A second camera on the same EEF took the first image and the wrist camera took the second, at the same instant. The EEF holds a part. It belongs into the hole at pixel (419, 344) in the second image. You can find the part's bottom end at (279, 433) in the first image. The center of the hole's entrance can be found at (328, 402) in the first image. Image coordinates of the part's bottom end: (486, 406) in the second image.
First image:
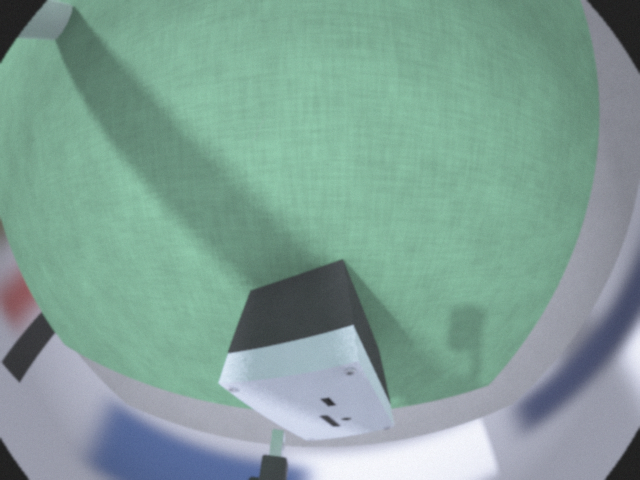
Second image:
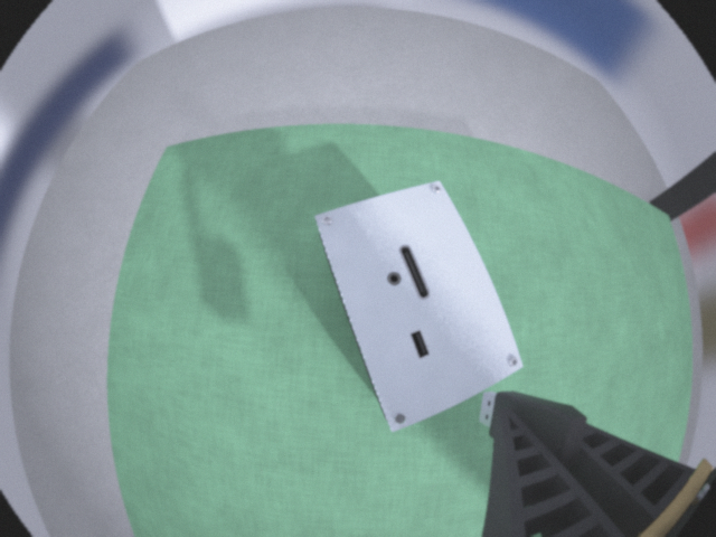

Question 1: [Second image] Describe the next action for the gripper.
Twist the part 26 degrees counterclockwise, as seen from its tail end. Move the part 1.98 cm toward the top of the picture and 2.69 cm to the near side. Then slide it straight in.
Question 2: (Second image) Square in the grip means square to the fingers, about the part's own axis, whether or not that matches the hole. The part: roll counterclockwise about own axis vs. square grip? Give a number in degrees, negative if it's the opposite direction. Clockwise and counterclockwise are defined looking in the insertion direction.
-4
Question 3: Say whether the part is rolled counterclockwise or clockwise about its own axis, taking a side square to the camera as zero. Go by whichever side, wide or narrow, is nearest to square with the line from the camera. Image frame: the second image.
counterclockwise
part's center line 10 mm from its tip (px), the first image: (276, 455)
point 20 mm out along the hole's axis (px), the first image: (329, 434)
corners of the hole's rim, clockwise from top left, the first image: (320, 398), (328, 397), (336, 405), (328, 406)
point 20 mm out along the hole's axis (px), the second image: (432, 343)
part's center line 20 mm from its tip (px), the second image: (514, 419)
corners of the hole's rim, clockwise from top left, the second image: (410, 333), (419, 330), (429, 354), (419, 358)
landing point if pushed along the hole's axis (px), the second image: (459, 395)
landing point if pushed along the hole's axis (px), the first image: (285, 380)
